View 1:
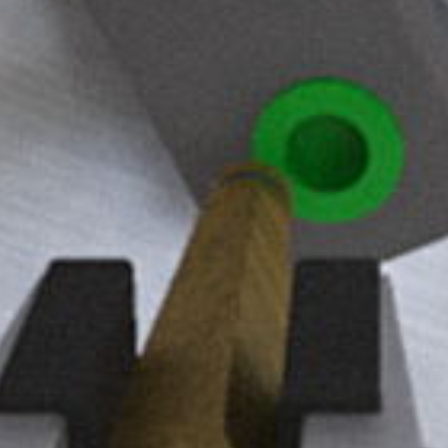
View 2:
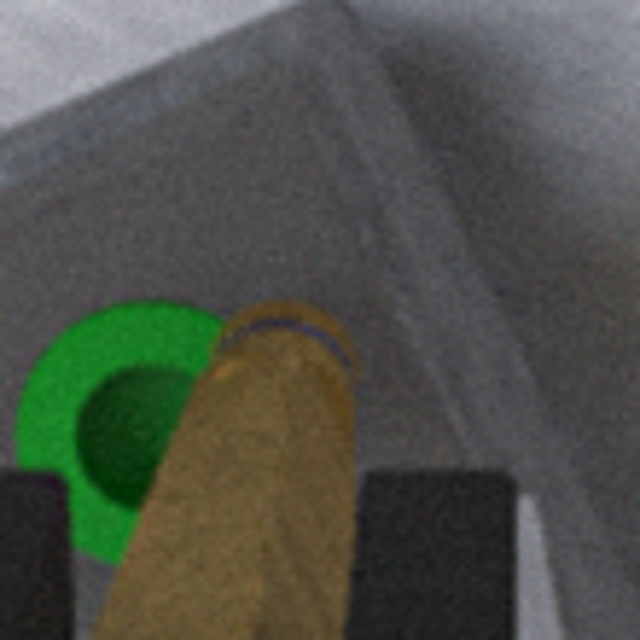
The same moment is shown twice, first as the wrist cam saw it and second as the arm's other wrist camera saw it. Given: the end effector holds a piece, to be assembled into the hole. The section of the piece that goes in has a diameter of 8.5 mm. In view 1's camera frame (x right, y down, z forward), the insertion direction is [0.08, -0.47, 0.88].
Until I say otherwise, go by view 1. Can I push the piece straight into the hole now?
No. Tilt the piece's back end 3° to the left and 7° away from the viewer, pivoting on its tip. Shift the piece 6 mm to the right and 6 mm toward the viewer. Then slide it straight in.
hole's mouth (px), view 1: [326, 154]
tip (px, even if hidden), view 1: [251, 199]
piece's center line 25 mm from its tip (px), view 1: [236, 281]
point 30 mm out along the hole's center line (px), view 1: [293, 282]
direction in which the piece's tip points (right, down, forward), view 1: [0.00, -0.37, 0.93]
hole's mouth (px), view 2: [151, 438]
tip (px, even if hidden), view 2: [284, 370]
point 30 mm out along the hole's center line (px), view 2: [145, 564]
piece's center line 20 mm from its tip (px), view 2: [263, 487]
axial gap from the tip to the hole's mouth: 2 mm
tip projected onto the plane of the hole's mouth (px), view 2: [283, 362]
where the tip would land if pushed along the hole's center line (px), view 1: [254, 190]
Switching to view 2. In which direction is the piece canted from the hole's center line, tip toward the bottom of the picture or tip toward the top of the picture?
up
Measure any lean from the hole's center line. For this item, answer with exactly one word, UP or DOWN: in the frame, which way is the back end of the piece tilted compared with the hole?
DOWN
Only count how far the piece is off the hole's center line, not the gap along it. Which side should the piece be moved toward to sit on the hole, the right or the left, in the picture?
left
